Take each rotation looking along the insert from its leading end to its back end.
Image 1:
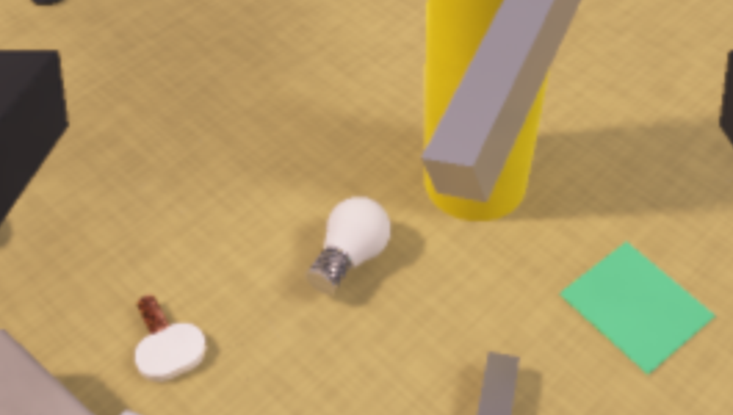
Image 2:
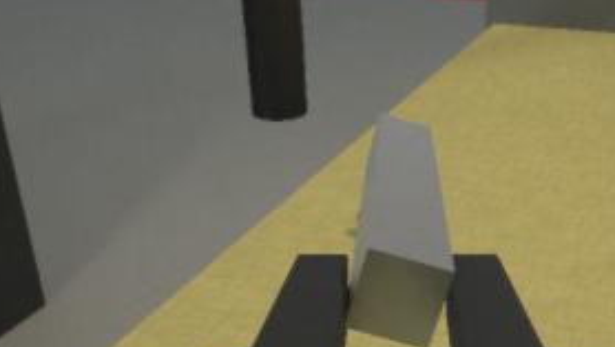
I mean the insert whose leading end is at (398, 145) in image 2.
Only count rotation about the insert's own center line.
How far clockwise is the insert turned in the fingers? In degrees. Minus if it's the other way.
-17
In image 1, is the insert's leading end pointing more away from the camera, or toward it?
toward
